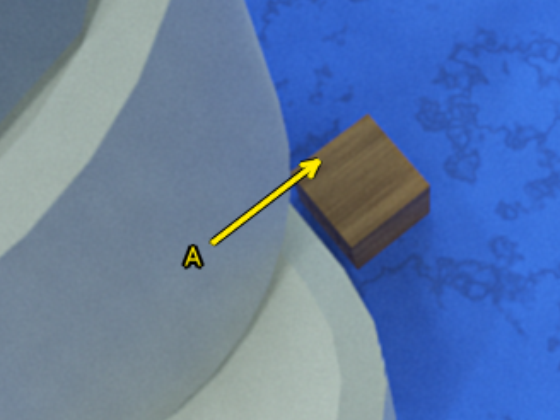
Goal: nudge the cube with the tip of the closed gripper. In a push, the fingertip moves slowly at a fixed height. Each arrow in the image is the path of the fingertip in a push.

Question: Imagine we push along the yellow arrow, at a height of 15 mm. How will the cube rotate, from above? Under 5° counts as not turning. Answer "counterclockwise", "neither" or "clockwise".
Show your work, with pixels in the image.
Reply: The push goes from (213, 242) to (317, 162).
In the image, it goes mostly right.
The center of mass is at (362, 193). Projected to the push's height, it's at (361, 186).
The push's line passes above the center of mass.
Pushing right, above the center of mass, turns it clockwise.
Answer: clockwise
